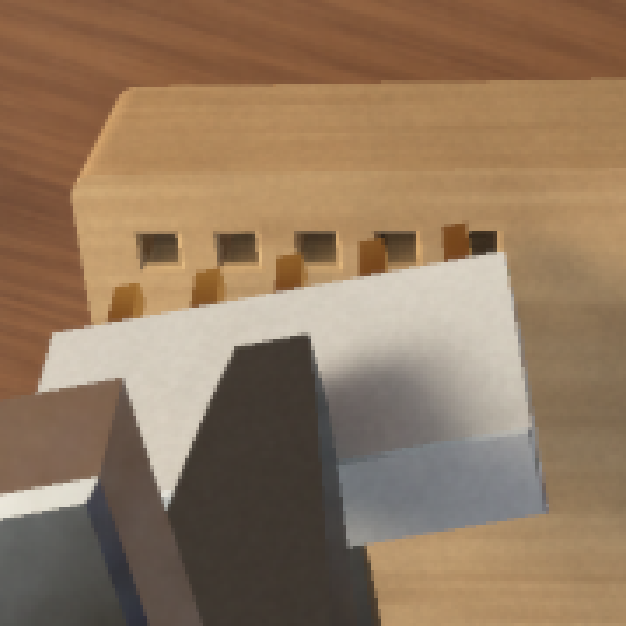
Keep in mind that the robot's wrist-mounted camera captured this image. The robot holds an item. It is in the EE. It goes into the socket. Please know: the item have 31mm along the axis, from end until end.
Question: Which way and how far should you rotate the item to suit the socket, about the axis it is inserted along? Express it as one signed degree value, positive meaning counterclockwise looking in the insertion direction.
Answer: -8°
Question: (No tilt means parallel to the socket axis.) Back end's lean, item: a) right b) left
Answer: a
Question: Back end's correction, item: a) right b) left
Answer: b
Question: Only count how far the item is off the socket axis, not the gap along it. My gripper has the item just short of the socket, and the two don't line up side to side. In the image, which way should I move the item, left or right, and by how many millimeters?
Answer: Right, 2.2 mm
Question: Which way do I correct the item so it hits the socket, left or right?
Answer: right
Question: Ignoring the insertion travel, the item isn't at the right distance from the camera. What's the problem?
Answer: It's too close to the camera.
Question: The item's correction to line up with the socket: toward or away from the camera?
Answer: Away
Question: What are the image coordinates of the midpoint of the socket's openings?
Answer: (317, 251)
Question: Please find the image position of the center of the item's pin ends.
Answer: (292, 264)
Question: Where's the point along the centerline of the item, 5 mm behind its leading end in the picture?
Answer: (290, 298)
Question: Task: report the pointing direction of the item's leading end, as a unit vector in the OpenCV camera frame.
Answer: [-0.03, -0.42, 0.91]
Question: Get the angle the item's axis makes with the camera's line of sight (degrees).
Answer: 38
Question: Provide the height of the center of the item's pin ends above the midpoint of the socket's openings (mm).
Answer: 5.5
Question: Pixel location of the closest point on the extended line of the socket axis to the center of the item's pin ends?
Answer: (310, 284)
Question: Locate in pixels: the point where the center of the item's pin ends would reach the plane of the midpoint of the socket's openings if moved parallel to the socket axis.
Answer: (299, 232)
